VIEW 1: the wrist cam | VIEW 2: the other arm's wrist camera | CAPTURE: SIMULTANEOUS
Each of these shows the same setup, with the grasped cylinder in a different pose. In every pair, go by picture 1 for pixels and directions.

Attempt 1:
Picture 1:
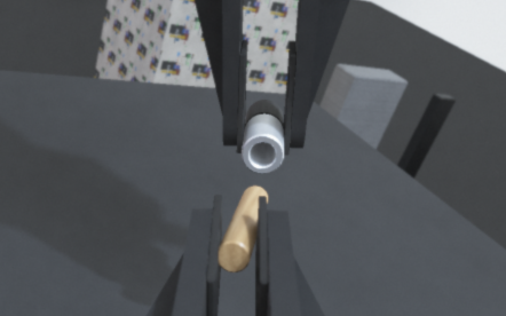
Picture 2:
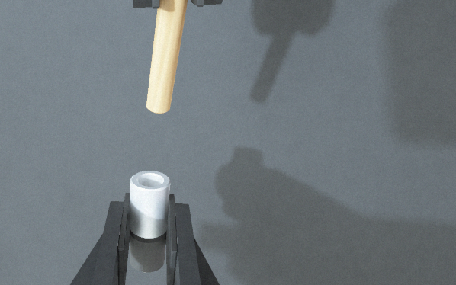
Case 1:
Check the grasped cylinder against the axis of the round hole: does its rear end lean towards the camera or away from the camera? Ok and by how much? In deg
11° towards
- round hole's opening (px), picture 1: (262, 154)

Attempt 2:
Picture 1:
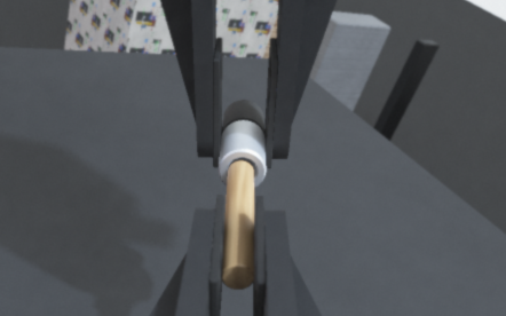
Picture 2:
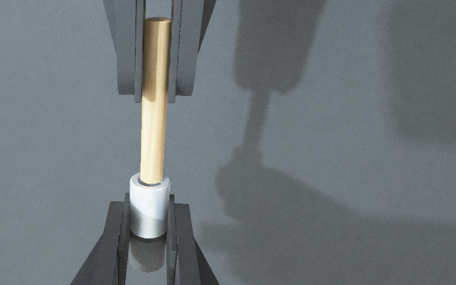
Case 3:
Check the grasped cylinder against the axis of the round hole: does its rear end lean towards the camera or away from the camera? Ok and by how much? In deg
0°
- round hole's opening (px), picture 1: (242, 171)

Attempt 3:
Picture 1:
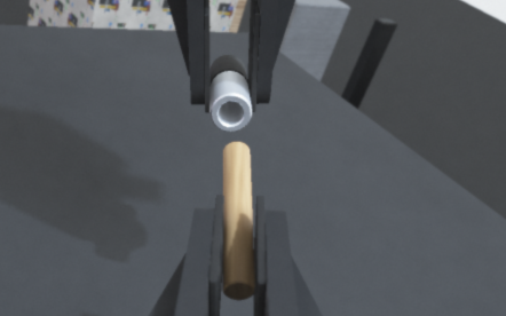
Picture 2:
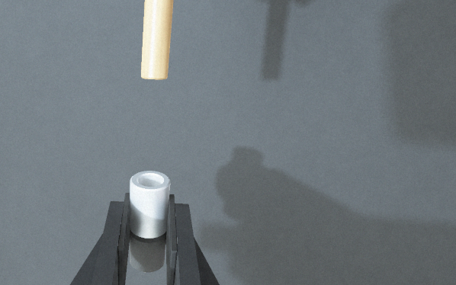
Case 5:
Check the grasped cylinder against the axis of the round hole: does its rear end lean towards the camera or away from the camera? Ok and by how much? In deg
12° away
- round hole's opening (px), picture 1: (231, 113)

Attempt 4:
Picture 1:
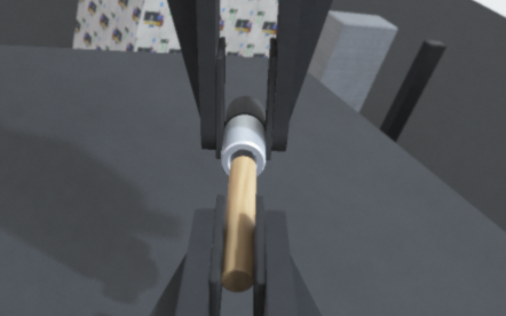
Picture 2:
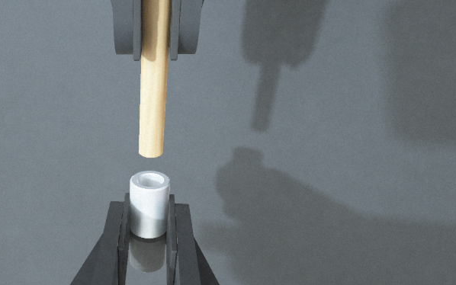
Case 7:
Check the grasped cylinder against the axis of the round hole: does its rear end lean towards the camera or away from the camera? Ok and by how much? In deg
3° away
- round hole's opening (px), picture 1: (242, 162)

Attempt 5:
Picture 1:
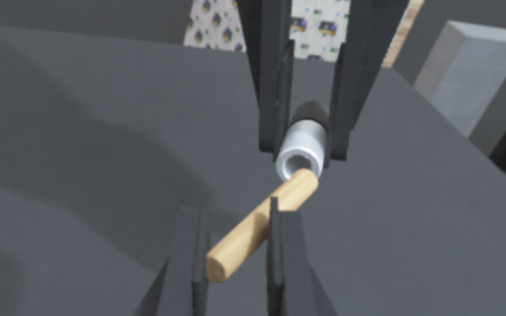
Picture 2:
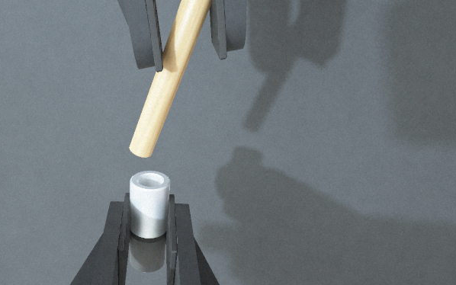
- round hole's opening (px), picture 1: (297, 168)

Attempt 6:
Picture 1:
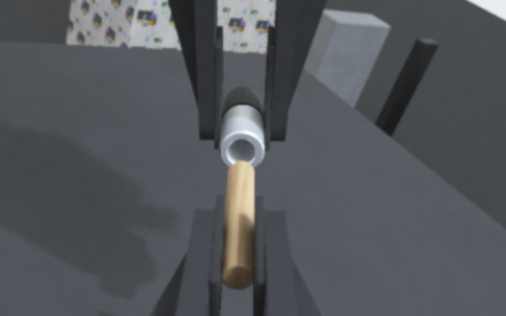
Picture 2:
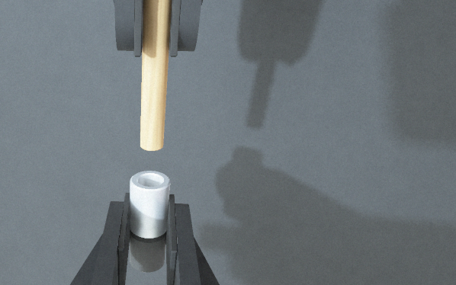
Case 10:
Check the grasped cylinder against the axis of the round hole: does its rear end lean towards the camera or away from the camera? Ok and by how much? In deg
0°
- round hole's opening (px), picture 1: (241, 152)
